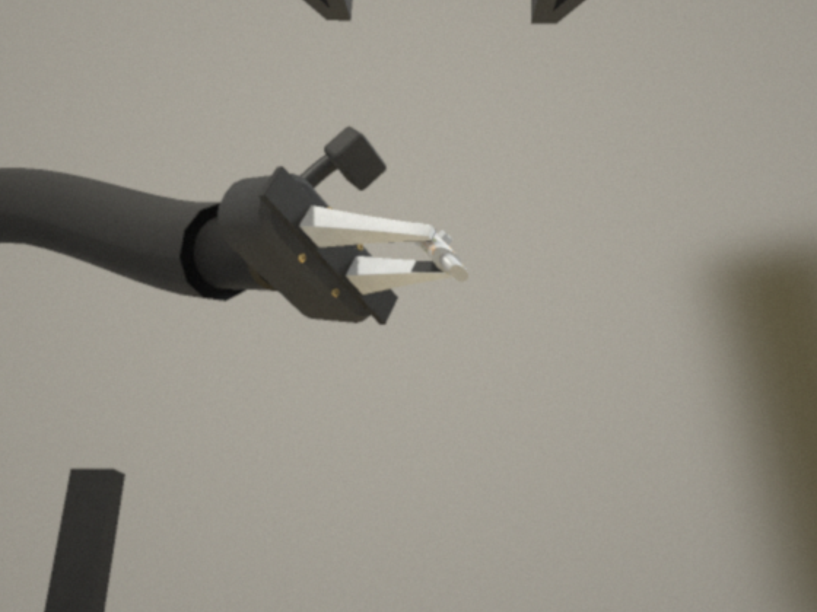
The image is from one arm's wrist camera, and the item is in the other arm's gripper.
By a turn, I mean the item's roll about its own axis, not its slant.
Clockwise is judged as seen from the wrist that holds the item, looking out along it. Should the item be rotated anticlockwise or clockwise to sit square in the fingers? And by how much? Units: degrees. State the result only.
Anticlockwise, 9 degrees
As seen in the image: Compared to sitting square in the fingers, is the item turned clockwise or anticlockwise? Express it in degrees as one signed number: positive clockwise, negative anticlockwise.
-9
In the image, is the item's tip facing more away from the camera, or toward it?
Toward
